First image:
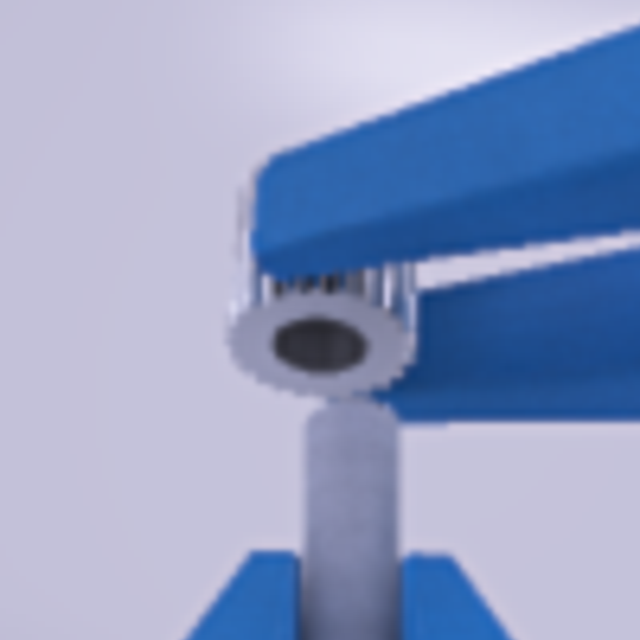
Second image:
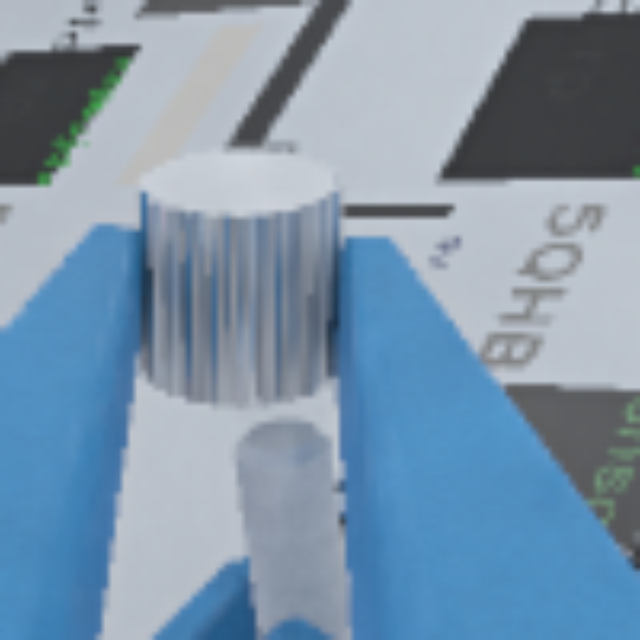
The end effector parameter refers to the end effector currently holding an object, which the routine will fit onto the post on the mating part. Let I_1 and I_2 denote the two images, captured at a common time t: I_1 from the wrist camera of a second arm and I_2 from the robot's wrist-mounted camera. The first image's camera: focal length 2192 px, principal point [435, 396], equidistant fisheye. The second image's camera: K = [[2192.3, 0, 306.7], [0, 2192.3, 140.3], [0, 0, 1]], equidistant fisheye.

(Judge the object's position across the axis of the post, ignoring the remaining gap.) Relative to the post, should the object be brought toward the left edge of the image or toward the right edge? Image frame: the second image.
It should be brought toward the right edge.

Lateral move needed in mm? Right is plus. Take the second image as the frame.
2.7 mm

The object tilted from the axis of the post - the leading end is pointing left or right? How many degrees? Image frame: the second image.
Left, 6 degrees

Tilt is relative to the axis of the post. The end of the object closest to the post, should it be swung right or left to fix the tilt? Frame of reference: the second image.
It should be swung right.

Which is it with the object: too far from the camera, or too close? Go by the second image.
Too far from the camera, 2.5 mm.

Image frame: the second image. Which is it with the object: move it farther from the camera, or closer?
Move it closer to the camera, 2.5 mm.

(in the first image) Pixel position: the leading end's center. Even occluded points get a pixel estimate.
[319, 346]

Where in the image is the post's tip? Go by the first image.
[353, 413]

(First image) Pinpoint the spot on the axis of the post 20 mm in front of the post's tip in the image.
[355, 228]

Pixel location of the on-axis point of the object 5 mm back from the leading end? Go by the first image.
[323, 302]

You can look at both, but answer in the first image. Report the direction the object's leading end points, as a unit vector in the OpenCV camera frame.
[-0.03, 0.82, -0.57]

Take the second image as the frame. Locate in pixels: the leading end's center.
[240, 366]

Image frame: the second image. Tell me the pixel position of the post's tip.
[280, 434]

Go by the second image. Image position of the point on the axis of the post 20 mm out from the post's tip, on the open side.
[254, 221]

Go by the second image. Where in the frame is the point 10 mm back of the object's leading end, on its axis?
[239, 260]

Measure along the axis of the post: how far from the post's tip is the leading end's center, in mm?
5.8 mm

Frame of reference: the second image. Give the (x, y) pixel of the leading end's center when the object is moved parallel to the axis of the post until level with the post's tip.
[248, 426]

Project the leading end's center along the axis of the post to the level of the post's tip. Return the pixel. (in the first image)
[318, 402]

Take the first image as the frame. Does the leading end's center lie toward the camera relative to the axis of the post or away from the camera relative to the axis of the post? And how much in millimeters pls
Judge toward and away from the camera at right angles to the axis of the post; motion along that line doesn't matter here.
Toward, 2.0 mm

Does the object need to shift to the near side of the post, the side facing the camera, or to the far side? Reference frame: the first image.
far
